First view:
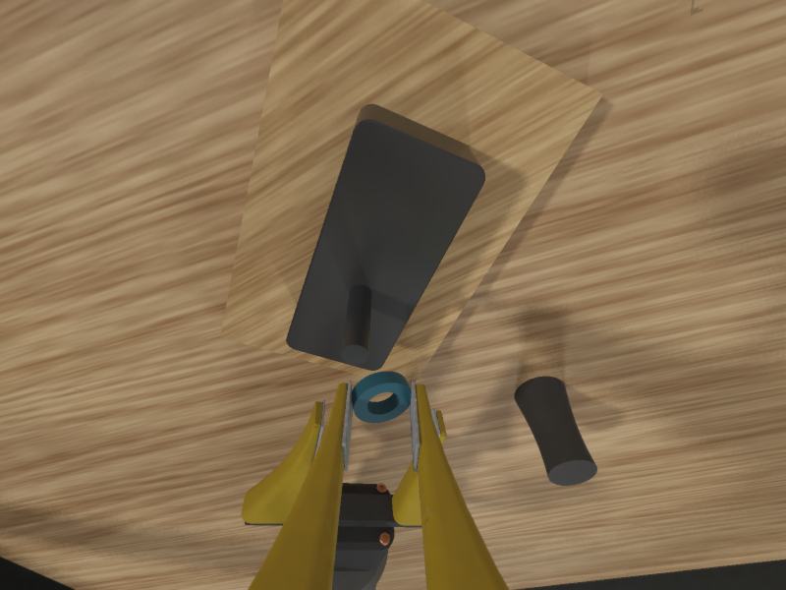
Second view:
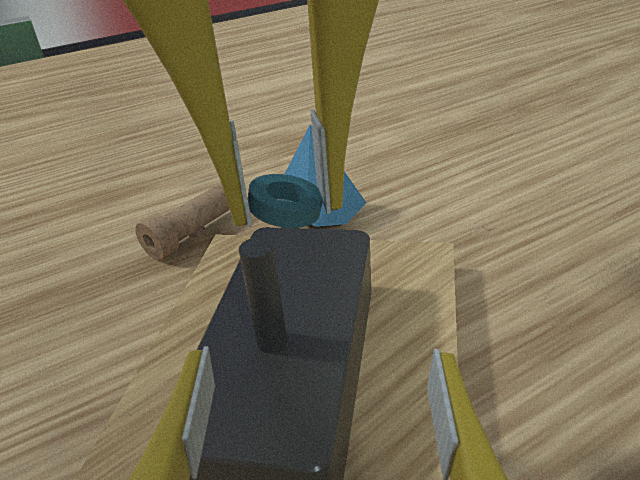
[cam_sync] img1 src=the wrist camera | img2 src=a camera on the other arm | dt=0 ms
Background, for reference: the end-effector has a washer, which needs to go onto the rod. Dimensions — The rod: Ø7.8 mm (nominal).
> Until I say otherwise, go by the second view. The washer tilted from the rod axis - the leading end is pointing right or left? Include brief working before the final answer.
Leading end at (283, 208)
10 mm back along its center line: (290, 166)
If it were straight, that would be at (277, 166)
The difference has a component of 12.8 px right
At about 5.02 px/mm, that's 12.8 / 5.02 = 2.5 mm
Its tail end leans asin(2.5 / 10) = 14° that way, so its leading end points left
Final answer: left

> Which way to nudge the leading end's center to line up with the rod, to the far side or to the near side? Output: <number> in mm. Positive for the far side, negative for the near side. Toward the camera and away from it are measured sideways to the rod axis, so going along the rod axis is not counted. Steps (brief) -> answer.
The second view: leading end at (283, 208), rod at (255, 247)
The first view: leading end at (379, 391), rod at (354, 355)
Let g be the gap along the axis, d the offset away from the second view's camera, and s the offset to the right in the second view
s ≈ 7.1 mm
In the second view it looks 6.9 mm out along the axis: 0.83 g + 0.56 d - 0.02 s = 6.9
In the first view it looks 8.8 mm out along the axis: 0.7 g - 0.72 d - 0.05 s = 8.8
Solving: g = 10.3 mm, d = -2.7 mm
Final answer: 2.7
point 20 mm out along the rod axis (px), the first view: (349, 414)
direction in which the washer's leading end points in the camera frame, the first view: [-0.25, -0.60, 0.76]
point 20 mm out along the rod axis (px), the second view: (242, 166)
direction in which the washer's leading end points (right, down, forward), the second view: [-0.18, 0.83, 0.53]
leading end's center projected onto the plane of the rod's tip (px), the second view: (288, 249)
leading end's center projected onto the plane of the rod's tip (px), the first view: (380, 362)

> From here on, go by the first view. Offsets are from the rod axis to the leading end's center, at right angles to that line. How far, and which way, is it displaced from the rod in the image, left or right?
7.2 mm right

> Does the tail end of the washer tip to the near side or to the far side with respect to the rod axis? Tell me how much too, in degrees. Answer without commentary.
0°
